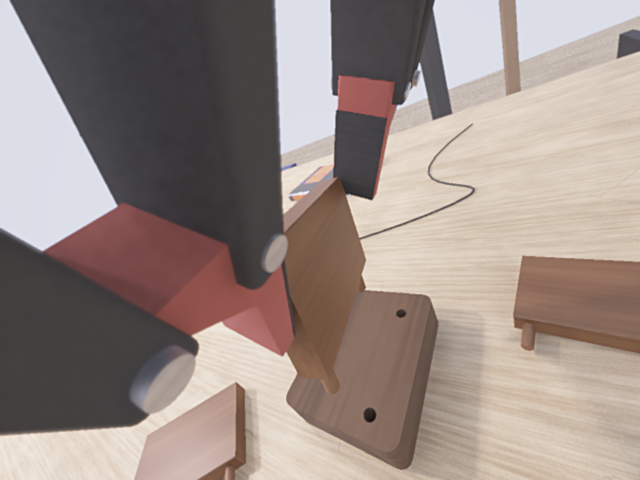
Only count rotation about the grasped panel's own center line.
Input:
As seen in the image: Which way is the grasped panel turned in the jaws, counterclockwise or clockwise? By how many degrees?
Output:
counterclockwise, 13 degrees
